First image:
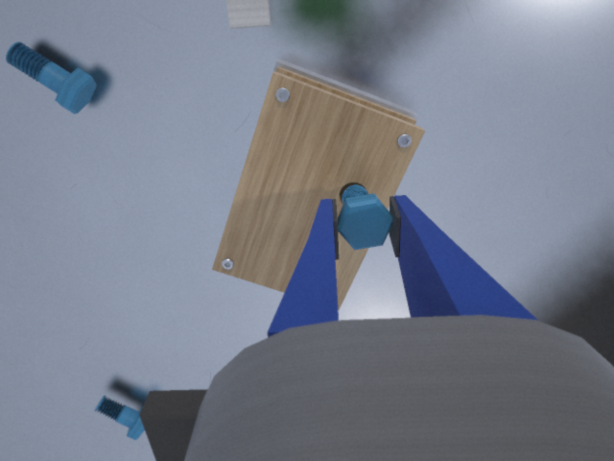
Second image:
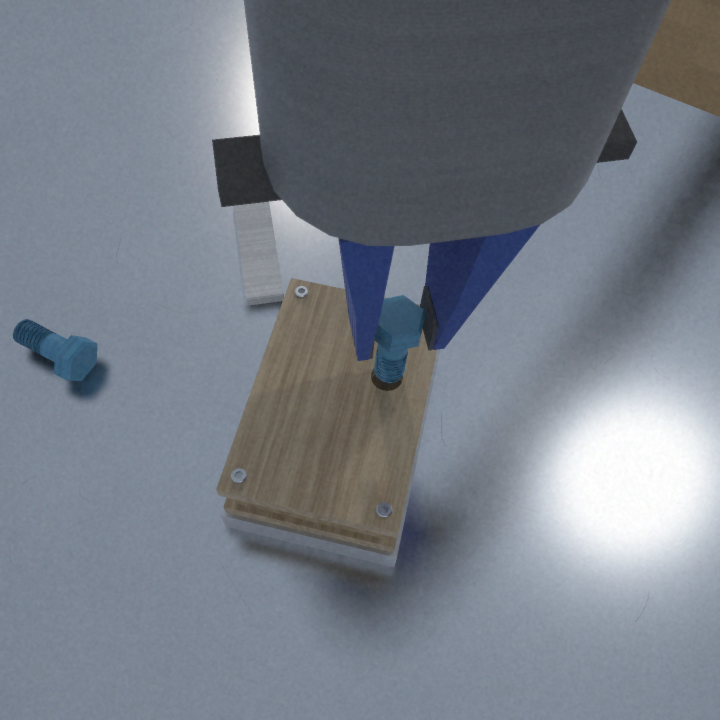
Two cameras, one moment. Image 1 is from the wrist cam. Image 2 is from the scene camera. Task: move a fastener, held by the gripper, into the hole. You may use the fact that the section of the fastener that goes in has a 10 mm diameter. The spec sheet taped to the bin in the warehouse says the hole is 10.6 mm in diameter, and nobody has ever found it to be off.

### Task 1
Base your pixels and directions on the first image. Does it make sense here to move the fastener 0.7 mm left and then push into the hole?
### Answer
No. Tilt the fastener's rear end 3° left and 4° farther from the camera, pivoting on its tip. Then make that move, and guide it straight in.
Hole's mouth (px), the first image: [353, 195]
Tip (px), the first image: [355, 197]
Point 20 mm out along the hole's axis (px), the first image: [357, 217]
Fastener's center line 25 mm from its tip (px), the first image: [364, 221]
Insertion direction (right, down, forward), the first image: [0.03, -0.44, 0.90]
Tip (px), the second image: [389, 370]
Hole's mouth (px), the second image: [386, 376]
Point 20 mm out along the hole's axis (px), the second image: [390, 344]
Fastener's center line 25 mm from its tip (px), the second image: [396, 324]
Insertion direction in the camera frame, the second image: [-0.03, 0.51, 0.86]
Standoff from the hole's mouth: 2.9 mm
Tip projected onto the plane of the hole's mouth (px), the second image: [388, 375]
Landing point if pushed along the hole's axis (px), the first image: [354, 194]
